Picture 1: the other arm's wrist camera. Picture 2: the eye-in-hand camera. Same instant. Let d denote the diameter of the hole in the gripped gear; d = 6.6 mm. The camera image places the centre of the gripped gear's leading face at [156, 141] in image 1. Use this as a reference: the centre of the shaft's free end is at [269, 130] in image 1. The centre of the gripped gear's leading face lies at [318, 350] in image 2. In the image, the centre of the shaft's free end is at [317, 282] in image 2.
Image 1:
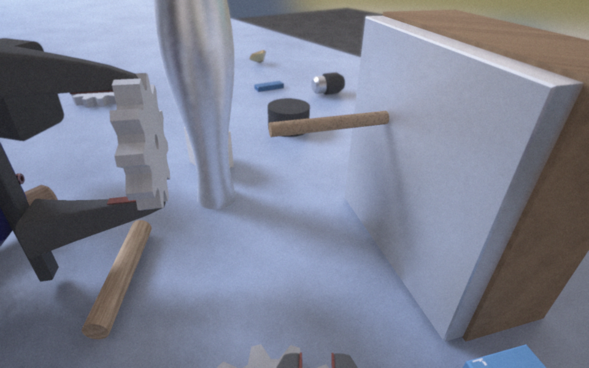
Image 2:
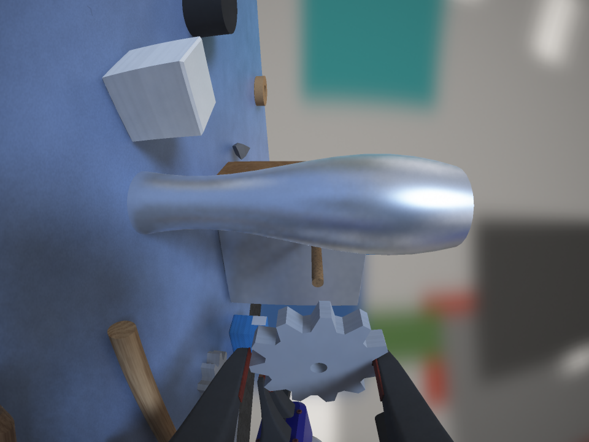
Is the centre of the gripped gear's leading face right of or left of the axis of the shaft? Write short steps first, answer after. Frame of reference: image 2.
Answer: Leading end at [318, 350], shaft at [317, 282]
Gap along the axis ≈ 46.7 mm
Pushed straight on, it lands at [316, 279]
Its miss has a component of 1.6 px left
Scale that way ≈ 1.89 px/mm
Offset = 1.6 / 1.89 = 0.8 mm
=> Left
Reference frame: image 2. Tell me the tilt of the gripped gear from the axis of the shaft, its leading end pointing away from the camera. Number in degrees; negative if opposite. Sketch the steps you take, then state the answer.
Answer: If it were straight, the gripped gear would be seen about 54° from end-on
It's seen about 49° from end-on
Its tail end leans 54 - 49 = 5° towards the camera, so its leading end points away from the camera
=> 5
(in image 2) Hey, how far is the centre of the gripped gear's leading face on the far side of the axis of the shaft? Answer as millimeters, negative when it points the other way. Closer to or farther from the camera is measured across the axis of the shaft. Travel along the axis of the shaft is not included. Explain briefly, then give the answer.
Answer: Image 2: leading end at [318, 350], shaft at [317, 282]
Image 1: leading end at [156, 141], shaft at [269, 130]
Let g be the gap along the axis, d the offset away from image 2's camera, and s the offset to the right in image 2
s ≈ -0.9 mm
In image 2 it looks 28.1 mm out along the axis: 0.64 g + 0.76 d = 28.1
In image 1 it looks 46.3 mm out along the axis: 0.98 g - 0.18 d - 0.07 s = 46.3
Solving: g = 46.7 mm, d = -2.4 mm
=> -2.4
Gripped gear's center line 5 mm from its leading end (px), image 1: [143, 142]
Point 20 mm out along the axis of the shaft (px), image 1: [223, 135]
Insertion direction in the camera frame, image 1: [0.96, -0.14, 0.24]
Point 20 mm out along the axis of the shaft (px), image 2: [318, 309]
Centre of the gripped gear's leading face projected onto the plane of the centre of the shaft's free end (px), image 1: [268, 129]
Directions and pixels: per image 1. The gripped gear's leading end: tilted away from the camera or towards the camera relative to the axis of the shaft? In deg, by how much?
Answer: Towards, 4°
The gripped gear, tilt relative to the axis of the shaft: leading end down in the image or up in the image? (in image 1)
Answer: Down
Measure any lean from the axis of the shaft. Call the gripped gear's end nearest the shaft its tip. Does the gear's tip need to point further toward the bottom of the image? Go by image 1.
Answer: No
